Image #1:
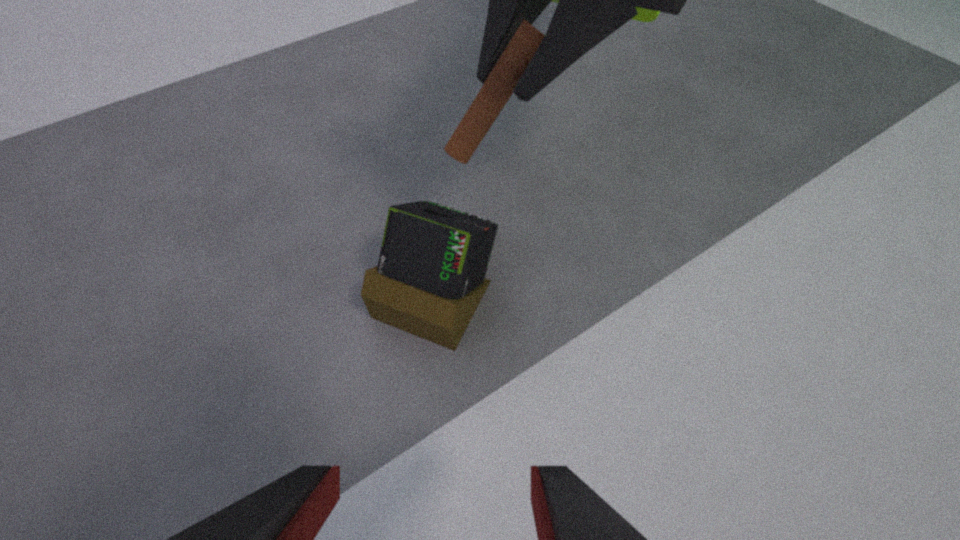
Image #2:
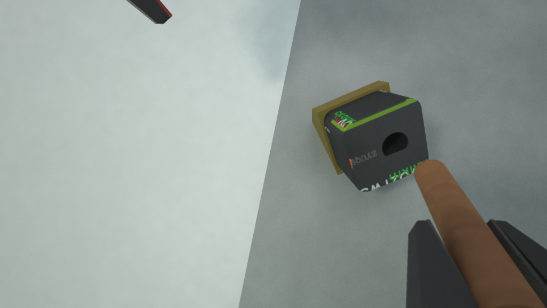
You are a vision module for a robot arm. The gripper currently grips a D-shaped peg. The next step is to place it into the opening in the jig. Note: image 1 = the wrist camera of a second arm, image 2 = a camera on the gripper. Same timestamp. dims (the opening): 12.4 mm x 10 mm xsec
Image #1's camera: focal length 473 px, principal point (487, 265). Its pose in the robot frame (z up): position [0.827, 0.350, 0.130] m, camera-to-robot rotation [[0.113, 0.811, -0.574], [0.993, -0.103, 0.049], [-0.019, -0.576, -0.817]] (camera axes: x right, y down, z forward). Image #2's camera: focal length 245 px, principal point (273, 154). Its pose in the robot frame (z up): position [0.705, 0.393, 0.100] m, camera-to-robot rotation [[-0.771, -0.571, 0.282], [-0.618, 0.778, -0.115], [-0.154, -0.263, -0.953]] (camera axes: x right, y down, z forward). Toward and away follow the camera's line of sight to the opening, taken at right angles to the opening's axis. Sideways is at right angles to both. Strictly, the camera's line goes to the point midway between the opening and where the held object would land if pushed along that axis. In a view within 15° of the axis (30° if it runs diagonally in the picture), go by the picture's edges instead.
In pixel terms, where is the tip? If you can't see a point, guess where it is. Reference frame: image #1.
(455, 155)
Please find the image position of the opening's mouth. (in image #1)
(438, 213)
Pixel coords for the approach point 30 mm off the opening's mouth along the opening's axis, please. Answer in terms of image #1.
(454, 139)
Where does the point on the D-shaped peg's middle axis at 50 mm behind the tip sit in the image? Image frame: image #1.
(529, 39)
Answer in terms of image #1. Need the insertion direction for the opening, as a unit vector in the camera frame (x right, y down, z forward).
[-0.25, 0.93, 0.28]
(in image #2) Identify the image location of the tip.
(429, 172)
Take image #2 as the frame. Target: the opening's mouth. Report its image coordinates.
(395, 145)
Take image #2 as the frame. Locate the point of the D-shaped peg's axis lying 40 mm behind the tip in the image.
(479, 260)
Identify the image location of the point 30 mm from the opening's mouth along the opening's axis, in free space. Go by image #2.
(444, 175)
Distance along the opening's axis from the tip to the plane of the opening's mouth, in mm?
24.1 mm
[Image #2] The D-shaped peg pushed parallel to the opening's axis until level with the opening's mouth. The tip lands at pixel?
(393, 149)
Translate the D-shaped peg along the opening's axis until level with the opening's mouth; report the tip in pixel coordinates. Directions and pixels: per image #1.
(442, 213)
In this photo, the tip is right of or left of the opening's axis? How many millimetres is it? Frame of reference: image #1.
right, 1.7 mm
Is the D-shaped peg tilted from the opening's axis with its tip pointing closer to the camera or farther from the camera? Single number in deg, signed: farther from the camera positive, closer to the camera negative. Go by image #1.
+11.8
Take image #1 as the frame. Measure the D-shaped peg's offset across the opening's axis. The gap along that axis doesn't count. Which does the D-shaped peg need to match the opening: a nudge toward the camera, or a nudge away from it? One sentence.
It needs a nudge toward the camera.
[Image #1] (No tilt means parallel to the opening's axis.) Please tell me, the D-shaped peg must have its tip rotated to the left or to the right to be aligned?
To the right.
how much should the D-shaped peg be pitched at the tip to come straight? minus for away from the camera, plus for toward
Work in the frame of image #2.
+16.4°
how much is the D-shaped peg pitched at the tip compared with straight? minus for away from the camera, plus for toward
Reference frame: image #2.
-16.4°
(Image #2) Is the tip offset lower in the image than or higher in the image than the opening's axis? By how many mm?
lower, 1.9 mm
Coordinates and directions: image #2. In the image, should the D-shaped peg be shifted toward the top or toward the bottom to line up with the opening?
Toward the top
